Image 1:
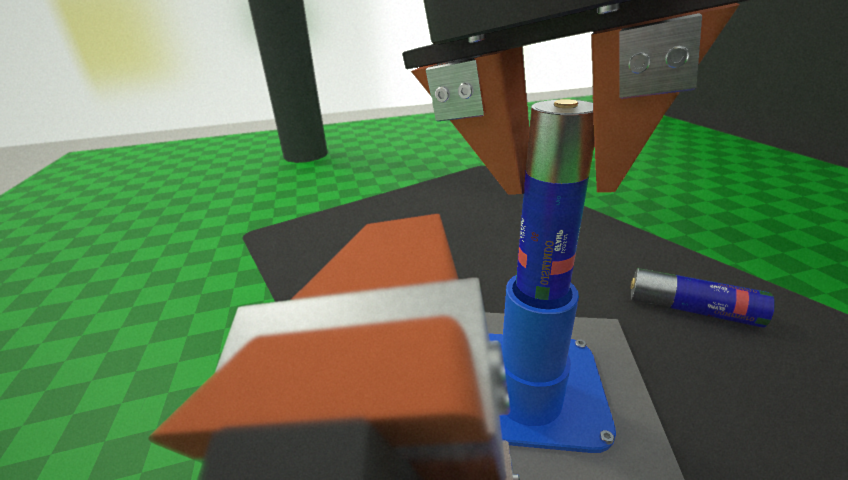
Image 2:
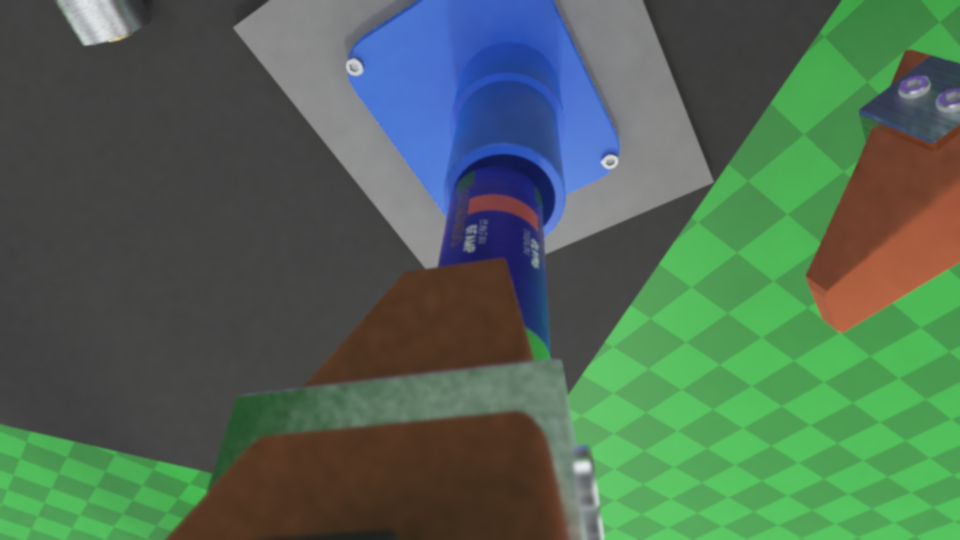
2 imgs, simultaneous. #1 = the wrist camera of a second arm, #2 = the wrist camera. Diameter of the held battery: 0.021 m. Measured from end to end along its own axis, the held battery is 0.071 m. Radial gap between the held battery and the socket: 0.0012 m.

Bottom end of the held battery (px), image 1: x=542, y=284
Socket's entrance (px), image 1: x=541, y=290
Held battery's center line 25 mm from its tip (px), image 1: x=549, y=230
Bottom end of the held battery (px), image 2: x=495, y=207
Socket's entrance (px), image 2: x=503, y=201
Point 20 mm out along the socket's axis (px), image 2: x=501, y=252
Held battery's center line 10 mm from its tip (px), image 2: x=494, y=232
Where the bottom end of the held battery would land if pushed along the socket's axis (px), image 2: x=495, y=203
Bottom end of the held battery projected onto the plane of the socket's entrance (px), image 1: x=541, y=287
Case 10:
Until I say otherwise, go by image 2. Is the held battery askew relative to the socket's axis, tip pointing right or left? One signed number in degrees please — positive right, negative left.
0
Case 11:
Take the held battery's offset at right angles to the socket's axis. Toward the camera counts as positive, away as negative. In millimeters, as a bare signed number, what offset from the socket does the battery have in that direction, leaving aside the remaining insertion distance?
-0.8
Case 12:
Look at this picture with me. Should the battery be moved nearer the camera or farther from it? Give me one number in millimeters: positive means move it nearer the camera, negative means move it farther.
+0.8 mm
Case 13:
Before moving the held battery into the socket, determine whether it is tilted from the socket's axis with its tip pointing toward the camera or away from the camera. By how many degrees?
0 deg
